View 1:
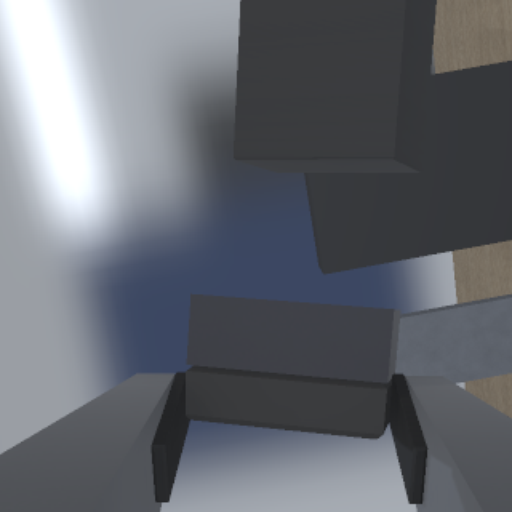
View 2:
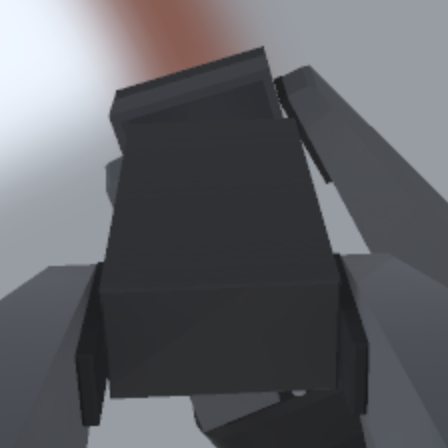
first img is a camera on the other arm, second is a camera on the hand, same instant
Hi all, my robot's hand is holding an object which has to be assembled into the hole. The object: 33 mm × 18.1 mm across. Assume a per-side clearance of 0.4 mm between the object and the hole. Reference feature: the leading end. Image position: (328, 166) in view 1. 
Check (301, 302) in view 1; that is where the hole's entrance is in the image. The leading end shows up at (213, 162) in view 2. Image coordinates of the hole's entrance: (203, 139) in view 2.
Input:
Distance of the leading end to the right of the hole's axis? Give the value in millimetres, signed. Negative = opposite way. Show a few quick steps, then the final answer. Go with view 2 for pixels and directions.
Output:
Leading end at (213, 162), hole at (203, 139)
Gap along the axis ≈ 27.0 mm
Pushed straight in, it lands at (212, 124)
Its miss has a component of 9.0 px to the right
Scale that way ≈ 4.36 px/mm
Offset = 9.0 / 4.36 = 2.1 mm
Answer: 2.1

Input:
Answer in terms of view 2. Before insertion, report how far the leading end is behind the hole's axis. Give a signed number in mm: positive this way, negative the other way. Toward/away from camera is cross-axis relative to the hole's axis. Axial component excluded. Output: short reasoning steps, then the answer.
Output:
View 2: leading end at (213, 162), hole at (203, 139)
View 1: leading end at (328, 166), hole at (301, 302)
Let g be the gap along the axis, d the offset away from view 2's camera, and s the offset to the right in view 2
s ≈ 2.1 mm
In view 2 it looks 4.8 mm out along the axis: 0.3 g + 0.95 d - 0.01 s = 4.8
In view 1 it looks 27.0 mm out along the axis: 1.0 g = 27.0
Solving: g = 27.0 mm, d = -3.5 mm
Answer: -3.5

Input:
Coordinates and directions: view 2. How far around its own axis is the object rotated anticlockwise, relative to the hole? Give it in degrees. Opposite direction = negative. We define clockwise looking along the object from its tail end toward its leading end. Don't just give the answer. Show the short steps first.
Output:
Across its leading end, its midline runs from (132, 166) to (294, 159)
Matched to the hole, that would run from (136, 185) to (291, 140)
So it's rolled about 15° clockwise
Answer: -15

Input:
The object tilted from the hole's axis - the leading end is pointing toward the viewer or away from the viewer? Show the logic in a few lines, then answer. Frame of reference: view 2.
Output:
If it were straight, the object would be seen about 19° from end-on
It's seen about 22° from end-on
Its tail end leans 22 - 19 = 3° away from the viewer, so its leading end points toward the viewer
Answer: toward

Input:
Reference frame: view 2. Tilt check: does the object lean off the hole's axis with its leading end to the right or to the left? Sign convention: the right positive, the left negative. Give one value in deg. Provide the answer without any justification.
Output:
0

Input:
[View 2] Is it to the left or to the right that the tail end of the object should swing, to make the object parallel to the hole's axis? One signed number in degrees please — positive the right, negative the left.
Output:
0
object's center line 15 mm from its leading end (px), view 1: (333, 87)
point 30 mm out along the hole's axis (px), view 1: (313, 147)
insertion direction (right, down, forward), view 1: [-0.08, 0.99, 0.10]
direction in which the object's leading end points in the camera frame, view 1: [-0.06, 0.99, 0.14]
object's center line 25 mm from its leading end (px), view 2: (216, 214)
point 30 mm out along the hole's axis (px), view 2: (203, 184)
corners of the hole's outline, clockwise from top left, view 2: (120, 122), (262, 79), (284, 156), (146, 196)
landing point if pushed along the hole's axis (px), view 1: (318, 303)

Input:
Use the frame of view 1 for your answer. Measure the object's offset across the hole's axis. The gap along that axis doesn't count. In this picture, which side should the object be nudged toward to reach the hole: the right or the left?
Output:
It should be nudged toward the left.

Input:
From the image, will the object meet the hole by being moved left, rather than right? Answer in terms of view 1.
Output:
Yes
